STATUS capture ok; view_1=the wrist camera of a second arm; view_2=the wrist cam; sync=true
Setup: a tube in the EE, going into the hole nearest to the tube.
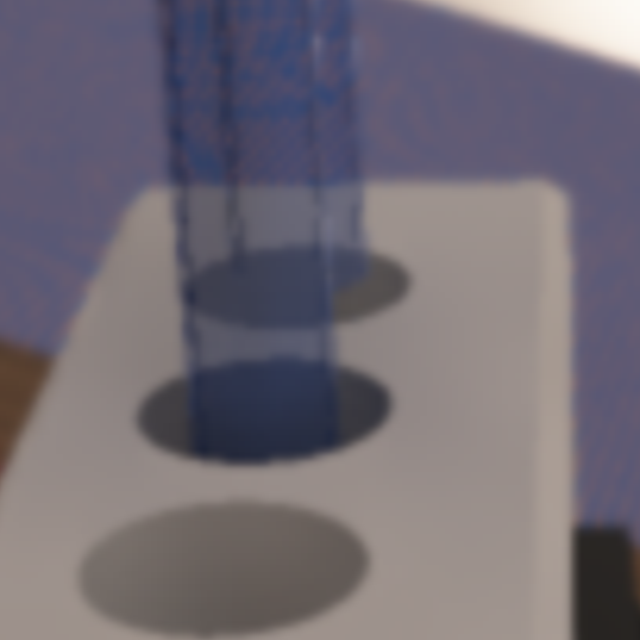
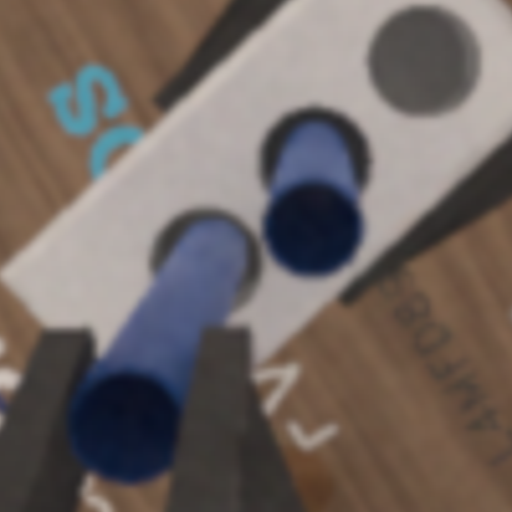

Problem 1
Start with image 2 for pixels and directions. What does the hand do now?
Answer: It's lined up and straight, so slide it straight in.
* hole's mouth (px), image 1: x=296, y=286
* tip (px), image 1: x=300, y=272
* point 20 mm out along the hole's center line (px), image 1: x=281, y=27
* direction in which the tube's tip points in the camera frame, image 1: [0.02, 0.94, 0.34]
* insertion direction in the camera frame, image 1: [0.02, 0.94, 0.34]
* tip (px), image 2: x=213, y=252
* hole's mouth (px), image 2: x=206, y=263
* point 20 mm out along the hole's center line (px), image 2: x=198, y=278
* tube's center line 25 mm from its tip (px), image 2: x=205, y=270
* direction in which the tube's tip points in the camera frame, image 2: [-0.02, -0.02, 1.00]
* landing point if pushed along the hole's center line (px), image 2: x=214, y=250
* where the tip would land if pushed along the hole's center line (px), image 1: x=301, y=297
